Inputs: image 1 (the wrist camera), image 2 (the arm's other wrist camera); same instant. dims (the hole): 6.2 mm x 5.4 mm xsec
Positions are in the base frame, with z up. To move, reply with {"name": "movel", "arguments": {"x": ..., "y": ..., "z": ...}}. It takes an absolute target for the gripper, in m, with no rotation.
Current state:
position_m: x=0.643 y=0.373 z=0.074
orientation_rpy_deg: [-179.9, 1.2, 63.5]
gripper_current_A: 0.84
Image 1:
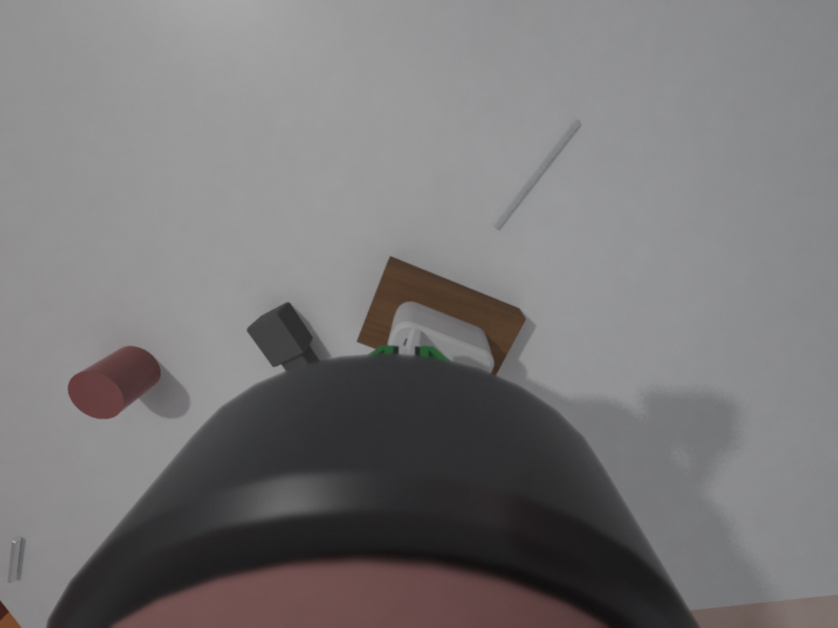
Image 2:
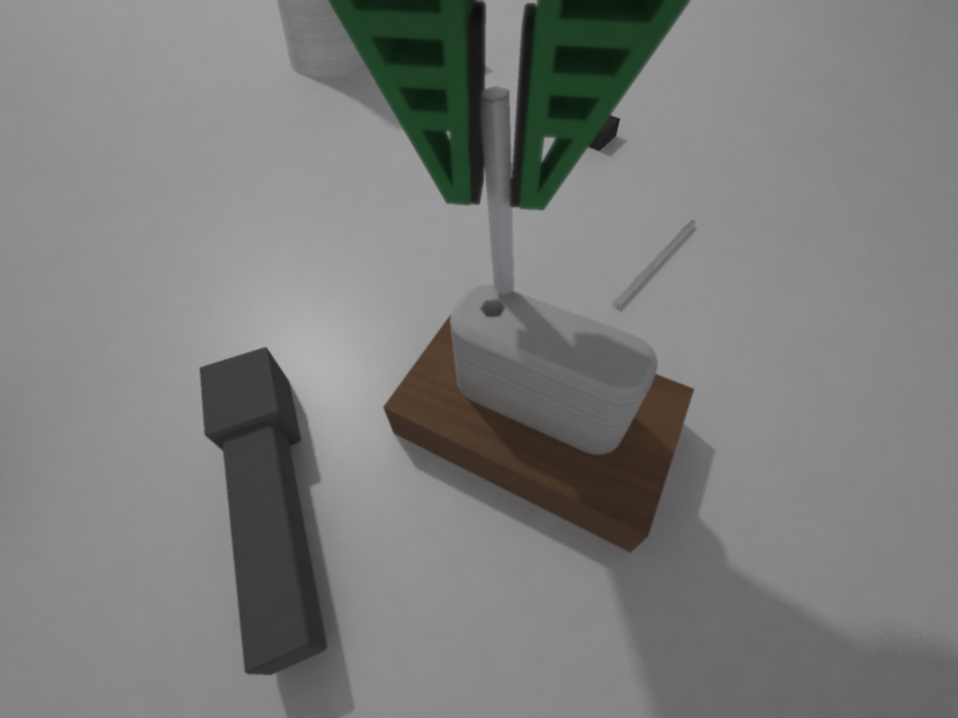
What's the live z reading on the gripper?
0.074 m
